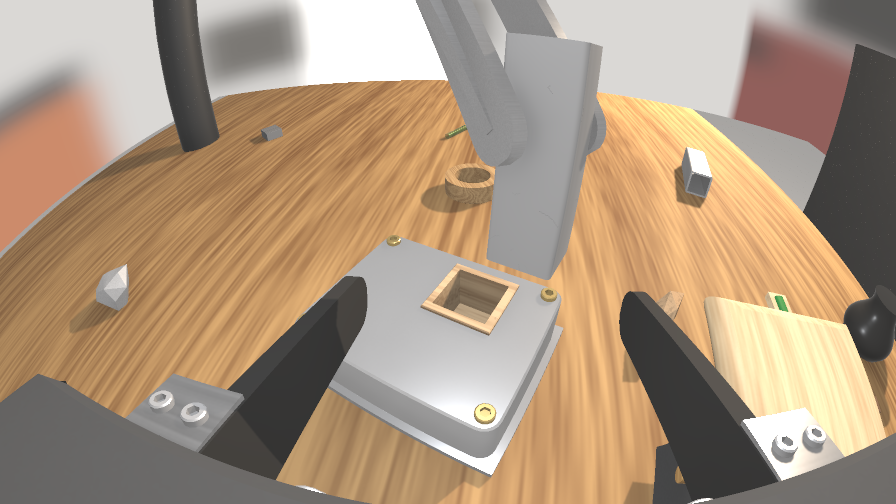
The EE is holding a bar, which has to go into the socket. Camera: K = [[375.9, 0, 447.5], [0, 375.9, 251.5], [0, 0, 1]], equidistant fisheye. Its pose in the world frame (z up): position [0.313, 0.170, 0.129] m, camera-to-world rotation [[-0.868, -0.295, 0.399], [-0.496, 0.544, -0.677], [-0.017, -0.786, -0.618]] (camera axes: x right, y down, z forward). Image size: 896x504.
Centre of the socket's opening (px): (471, 294)
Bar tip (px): (528, 253)
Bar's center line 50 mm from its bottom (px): (552, 85)
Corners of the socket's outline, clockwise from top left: (460, 269), (509, 286), (485, 324), (432, 302)
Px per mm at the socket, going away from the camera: 1.8
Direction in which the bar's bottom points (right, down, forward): [-0.04, 0.84, 0.54]
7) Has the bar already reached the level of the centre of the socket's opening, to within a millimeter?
No
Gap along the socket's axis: 31.1 mm
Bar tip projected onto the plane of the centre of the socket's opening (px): (517, 322)
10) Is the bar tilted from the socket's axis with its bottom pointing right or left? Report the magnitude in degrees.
Left, 2.2 degrees
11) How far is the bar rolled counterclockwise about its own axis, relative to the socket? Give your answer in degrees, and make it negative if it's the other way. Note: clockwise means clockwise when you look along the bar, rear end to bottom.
-1.5
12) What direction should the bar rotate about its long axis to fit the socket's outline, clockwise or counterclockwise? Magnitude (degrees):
Counterclockwise, 1.5 degrees
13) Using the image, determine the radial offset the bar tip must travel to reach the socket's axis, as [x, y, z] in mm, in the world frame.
[20.9, -4.7, 0.0]
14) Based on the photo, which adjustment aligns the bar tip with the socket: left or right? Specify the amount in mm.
Left, 17.9 mm
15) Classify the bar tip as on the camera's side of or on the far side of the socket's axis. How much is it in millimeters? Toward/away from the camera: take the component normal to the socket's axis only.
Camera's side, 11.8 mm
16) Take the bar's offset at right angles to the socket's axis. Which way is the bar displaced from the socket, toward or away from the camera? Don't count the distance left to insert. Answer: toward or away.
toward
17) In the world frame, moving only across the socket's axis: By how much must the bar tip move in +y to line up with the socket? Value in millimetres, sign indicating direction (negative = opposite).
-4.7
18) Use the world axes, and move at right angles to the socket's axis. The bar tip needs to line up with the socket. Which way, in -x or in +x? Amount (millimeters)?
+x, 20.9 mm
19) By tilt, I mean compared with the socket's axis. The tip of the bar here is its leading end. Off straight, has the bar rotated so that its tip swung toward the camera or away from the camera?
Toward the camera
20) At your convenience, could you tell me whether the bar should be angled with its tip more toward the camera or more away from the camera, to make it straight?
Away
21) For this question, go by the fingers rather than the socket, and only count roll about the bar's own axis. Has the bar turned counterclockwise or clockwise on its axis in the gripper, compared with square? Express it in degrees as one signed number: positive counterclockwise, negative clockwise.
28.9
